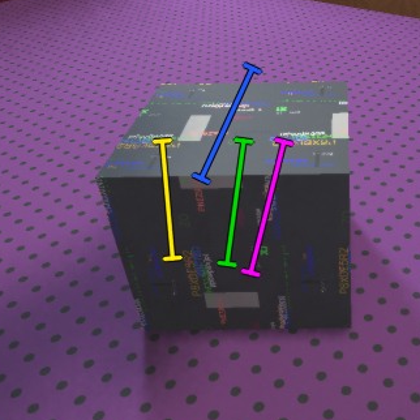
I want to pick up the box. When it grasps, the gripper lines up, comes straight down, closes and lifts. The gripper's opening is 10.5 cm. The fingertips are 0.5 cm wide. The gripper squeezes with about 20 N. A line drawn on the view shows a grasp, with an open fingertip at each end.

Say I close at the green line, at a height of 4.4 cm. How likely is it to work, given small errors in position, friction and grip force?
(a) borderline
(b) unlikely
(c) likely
c
